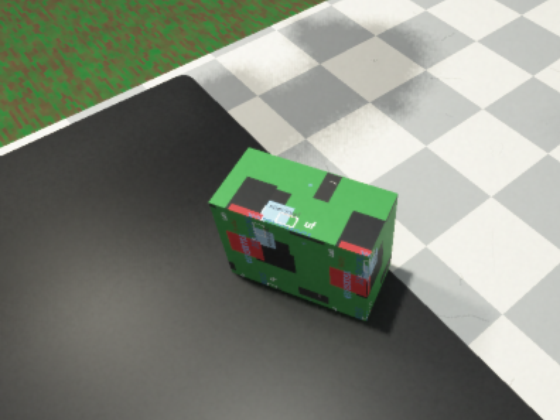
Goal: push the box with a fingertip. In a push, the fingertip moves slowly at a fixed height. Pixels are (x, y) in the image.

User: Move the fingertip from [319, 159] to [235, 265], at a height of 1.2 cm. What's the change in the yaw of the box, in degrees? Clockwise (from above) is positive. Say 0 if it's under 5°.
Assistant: -58
